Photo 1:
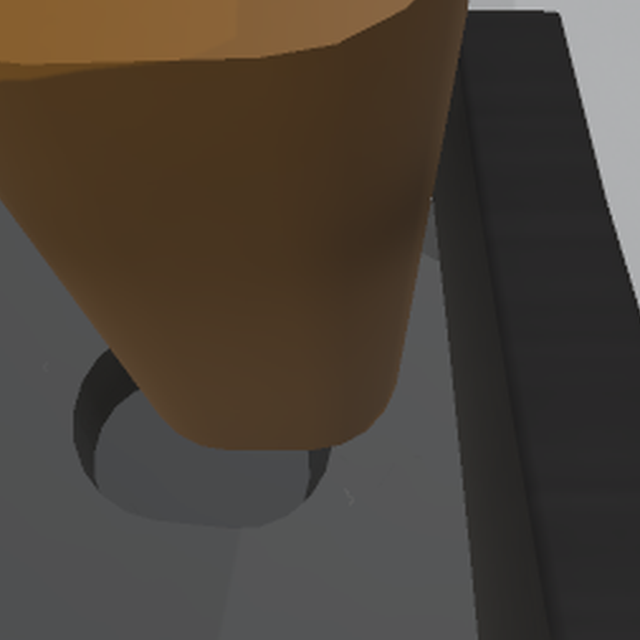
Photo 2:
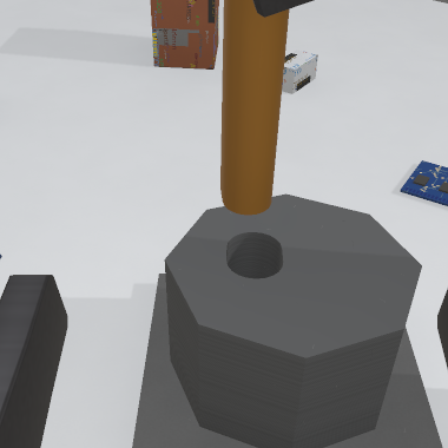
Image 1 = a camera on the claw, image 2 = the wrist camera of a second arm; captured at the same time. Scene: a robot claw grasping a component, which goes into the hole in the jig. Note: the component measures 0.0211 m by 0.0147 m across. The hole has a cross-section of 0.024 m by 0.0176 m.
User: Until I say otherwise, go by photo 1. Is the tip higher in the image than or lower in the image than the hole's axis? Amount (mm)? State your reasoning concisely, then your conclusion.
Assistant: Tip at (270, 358), hole at (202, 425)
Gap along the axis ≈ 19.0 mm
Pushed straight in, it lands at (261, 392)
Its miss has a component of 32.7 px up in the image
Scale that way ≈ 10.98 px/mm
Offset = 32.7 / 10.98 = 3.0 mm
Answer: higher, 3.0 mm

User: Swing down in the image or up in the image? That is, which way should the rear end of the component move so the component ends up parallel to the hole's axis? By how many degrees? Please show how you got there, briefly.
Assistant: Tip at (270, 358)
50 mm back along its center line: (231, 199)
If it were straight, that would be at (308, 203)
The difference has a component of 5.6 px up in the image
At about 18.05 px/mm, that's 5.6 / 18.05 = 0.3 mm
Its rear end leans asin(0.3 / 50) = 0° that way
Answer: 0°

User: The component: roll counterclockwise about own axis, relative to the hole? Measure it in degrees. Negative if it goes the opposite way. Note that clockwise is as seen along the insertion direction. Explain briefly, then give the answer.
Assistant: Across its tip, its midline runs from (144, 360) to (397, 356)
Matched to the hole, that would run from (145, 347) to (397, 370)
So it's rolled about 6° counterclockwise
Answer: 6

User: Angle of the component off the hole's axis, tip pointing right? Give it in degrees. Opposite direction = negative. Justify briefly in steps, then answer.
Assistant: Tip at (270, 358)
50 mm back along its center line: (231, 199)
If it were straight, that would be at (308, 203)
The difference has a component of 76.4 px left
At about 18.57 px/mm, that's 76.4 / 18.57 = 4.1 mm
Its rear end leans asin(4.1 / 50) = 5° that way, so its tip points right
Answer: 5
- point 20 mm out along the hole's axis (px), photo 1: (203, 393)
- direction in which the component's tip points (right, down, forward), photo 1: [0.08, 0.36, 0.93]
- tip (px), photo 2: (245, 193)
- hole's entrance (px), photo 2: (254, 254)
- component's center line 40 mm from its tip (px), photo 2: (252, 64)
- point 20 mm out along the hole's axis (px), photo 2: (258, 199)
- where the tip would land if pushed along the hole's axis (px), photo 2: (243, 244)

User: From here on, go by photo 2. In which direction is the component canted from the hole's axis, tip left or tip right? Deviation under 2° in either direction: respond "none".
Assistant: none

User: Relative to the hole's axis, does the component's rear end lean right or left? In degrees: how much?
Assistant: 0°
